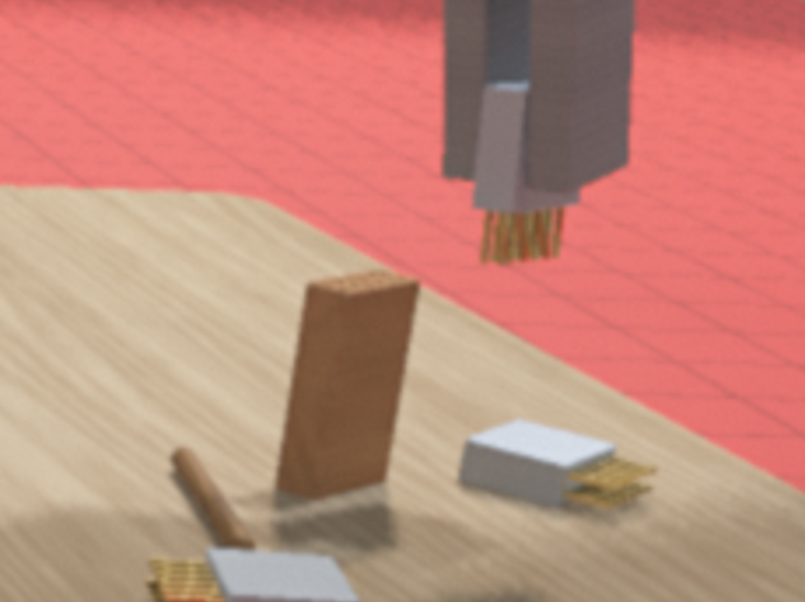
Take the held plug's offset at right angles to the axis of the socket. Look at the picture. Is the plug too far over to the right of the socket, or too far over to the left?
right
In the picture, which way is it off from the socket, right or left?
right
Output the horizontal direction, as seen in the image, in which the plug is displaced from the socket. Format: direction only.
right
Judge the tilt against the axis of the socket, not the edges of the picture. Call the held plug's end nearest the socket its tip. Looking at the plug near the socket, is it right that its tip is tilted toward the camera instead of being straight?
Yes
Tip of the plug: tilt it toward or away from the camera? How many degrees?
Away, 3°
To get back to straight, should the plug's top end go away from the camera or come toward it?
Toward
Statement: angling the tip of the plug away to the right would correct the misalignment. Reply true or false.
false
